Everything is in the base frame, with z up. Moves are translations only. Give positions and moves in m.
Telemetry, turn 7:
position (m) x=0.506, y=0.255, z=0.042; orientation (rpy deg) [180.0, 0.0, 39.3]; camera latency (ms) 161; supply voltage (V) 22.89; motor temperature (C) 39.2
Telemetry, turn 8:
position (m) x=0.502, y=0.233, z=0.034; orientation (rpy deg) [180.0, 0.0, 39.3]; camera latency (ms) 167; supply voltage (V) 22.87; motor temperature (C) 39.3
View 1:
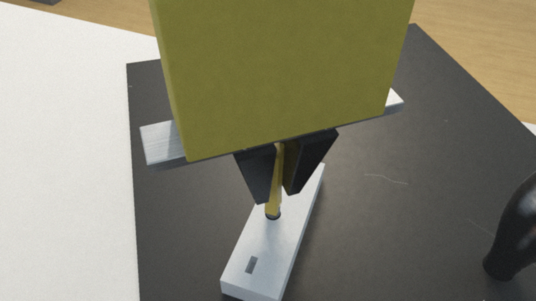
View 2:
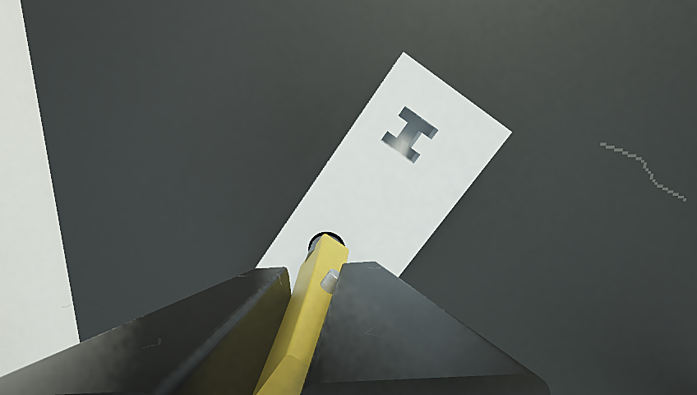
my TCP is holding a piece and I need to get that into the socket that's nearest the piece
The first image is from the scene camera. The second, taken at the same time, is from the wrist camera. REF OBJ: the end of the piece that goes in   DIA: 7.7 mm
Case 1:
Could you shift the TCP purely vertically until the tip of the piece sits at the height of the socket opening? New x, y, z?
x=0.502, y=0.233, z=0.034
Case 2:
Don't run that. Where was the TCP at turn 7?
x=0.506, y=0.255, z=0.042
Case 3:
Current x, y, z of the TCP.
x=0.502, y=0.233, z=0.034
